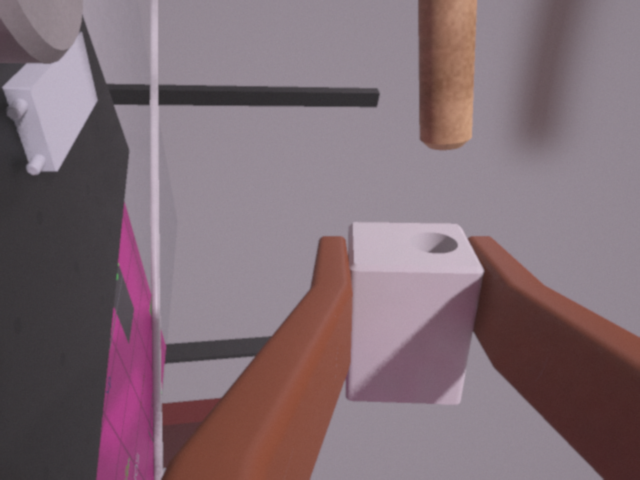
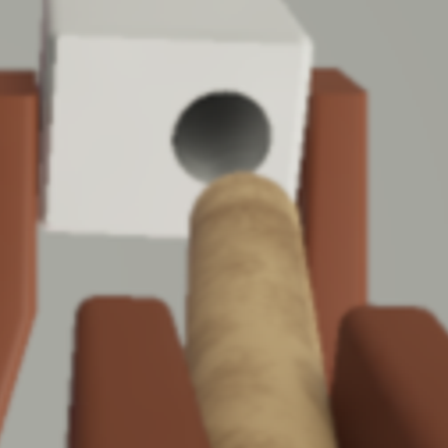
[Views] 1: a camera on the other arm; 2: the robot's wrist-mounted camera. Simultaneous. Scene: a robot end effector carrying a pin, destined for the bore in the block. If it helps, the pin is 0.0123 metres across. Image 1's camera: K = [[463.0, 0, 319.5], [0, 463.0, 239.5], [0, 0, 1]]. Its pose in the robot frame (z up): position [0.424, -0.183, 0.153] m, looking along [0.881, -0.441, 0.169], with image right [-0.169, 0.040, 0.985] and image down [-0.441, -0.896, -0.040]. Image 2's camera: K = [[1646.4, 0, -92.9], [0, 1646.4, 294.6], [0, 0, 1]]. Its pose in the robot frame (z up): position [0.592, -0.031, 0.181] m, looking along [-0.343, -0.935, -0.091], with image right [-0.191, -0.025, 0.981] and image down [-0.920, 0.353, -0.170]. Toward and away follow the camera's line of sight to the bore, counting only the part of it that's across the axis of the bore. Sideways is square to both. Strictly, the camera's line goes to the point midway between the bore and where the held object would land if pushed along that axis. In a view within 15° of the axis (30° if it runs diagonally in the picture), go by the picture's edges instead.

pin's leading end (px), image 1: [445, 145]
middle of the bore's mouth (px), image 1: [433, 242]
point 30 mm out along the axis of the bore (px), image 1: [446, 133]
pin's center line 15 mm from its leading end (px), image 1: [446, 81]
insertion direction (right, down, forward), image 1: [0.00, 0.89, 0.45]
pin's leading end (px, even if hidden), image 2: [242, 219]
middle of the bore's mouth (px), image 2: [221, 138]
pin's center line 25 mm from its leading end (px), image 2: [247, 294]
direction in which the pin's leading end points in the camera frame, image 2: [0.17, -0.35, 0.92]
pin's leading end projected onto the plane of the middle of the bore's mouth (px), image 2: [217, 151]
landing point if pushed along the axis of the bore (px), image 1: [433, 245]
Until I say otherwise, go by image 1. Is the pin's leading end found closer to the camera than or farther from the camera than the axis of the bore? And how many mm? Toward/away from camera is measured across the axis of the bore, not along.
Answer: 1.9 mm closer
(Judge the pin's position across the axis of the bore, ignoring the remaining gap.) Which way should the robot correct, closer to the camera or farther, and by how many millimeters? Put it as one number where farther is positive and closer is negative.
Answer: +1.9 mm
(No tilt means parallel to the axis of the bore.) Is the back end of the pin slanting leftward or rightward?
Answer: It slants leftward.
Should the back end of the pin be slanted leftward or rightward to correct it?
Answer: It should be slanted rightward.
